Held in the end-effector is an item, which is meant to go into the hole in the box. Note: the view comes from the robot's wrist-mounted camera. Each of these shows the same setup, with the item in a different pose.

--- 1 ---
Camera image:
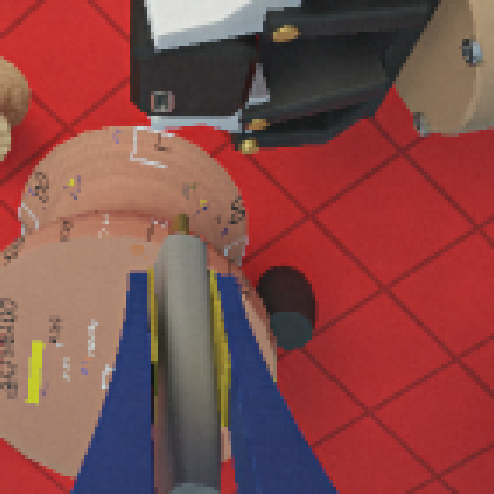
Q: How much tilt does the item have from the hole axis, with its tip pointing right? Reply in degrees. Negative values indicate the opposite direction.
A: -1

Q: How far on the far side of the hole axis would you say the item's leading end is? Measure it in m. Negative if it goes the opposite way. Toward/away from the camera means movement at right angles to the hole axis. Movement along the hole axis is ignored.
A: 0.0046

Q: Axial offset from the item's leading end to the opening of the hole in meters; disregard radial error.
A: 0.0227 m

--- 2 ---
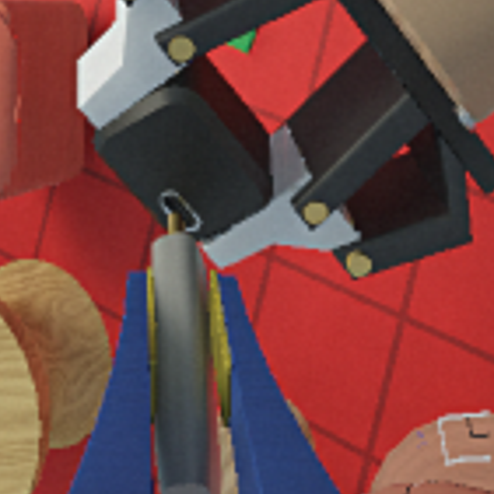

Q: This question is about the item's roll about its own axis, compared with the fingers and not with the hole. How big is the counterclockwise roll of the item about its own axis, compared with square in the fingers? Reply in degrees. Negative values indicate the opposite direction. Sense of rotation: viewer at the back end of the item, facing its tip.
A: 16

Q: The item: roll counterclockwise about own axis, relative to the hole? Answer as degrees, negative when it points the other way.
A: -23

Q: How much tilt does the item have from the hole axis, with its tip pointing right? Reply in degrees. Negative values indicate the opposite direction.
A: -6

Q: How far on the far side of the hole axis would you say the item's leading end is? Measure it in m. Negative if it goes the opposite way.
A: 0.0014

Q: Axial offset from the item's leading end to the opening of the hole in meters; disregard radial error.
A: 0.0027 m

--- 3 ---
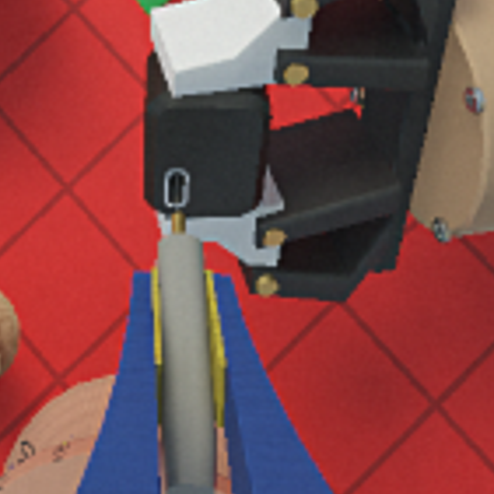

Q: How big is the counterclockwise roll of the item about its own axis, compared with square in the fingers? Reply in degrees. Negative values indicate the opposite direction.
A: 0

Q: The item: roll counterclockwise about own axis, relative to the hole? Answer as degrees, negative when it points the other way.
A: 0

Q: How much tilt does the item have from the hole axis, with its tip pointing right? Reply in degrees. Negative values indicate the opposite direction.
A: 0

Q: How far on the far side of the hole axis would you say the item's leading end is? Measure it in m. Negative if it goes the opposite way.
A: 0.0000

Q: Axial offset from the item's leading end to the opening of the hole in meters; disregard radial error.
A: 0.0095 m

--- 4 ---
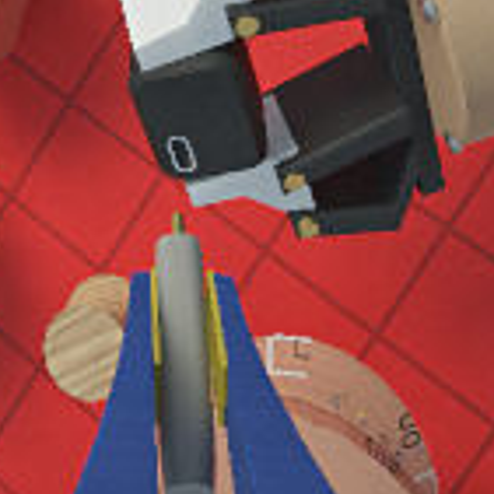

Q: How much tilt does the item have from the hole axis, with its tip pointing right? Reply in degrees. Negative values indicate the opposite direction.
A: -3

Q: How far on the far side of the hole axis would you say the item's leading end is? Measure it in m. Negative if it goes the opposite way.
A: -0.0022

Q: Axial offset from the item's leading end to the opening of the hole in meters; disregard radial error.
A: 0.0207 m

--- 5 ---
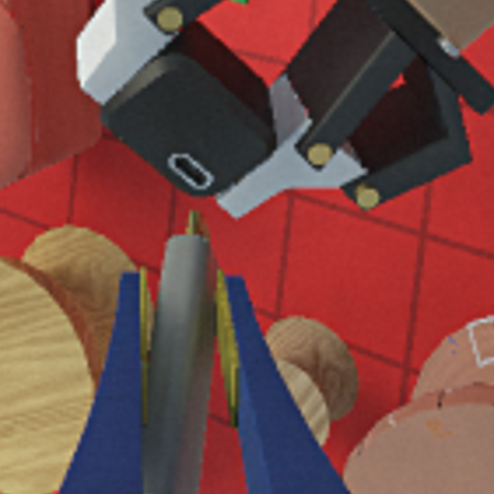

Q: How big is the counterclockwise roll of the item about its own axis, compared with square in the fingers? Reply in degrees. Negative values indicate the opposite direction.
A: 19

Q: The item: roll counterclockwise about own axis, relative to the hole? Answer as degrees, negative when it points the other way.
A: -28

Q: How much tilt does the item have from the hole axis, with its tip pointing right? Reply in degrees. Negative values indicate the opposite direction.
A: 8

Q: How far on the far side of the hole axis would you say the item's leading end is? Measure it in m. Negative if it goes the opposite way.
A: 0.0019

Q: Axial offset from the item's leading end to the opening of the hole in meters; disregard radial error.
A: 0.0119 m

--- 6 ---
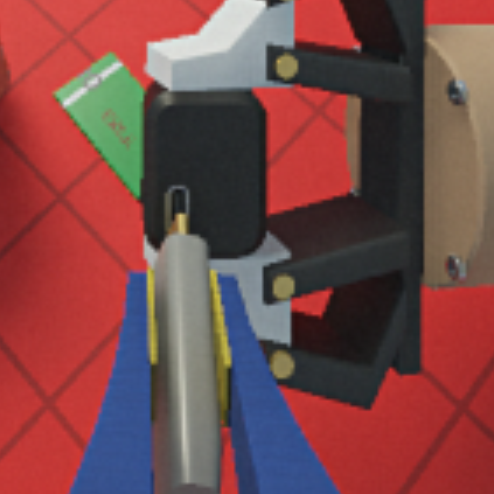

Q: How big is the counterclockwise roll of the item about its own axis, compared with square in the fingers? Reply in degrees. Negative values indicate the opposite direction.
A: -15

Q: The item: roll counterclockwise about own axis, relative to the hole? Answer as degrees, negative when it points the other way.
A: -15

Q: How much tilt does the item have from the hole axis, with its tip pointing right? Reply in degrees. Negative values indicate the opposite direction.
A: 8

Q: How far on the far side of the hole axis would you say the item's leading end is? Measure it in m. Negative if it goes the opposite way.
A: 0.0014

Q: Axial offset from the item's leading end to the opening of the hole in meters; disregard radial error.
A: 0.0041 m

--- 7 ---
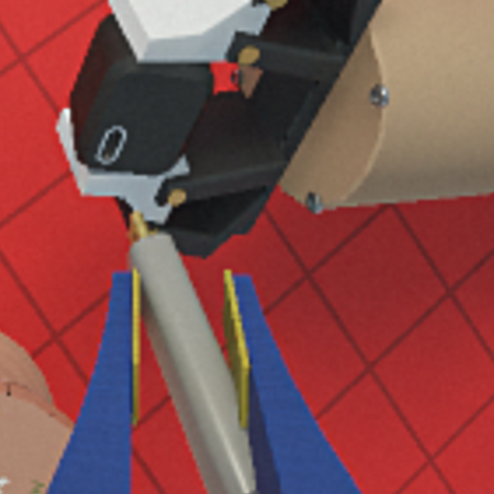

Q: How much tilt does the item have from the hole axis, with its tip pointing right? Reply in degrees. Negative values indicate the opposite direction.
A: -10

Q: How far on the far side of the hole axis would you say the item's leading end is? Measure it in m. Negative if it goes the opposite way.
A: -0.0041

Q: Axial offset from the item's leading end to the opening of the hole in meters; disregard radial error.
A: 0.0236 m

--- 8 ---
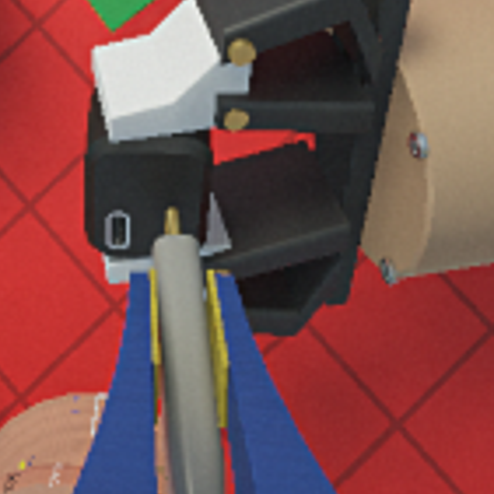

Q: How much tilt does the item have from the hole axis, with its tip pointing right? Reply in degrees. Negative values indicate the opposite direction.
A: -3

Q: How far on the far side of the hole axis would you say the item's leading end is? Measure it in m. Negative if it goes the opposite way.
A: -0.0066

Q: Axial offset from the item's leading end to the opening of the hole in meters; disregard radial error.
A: 0.0033 m
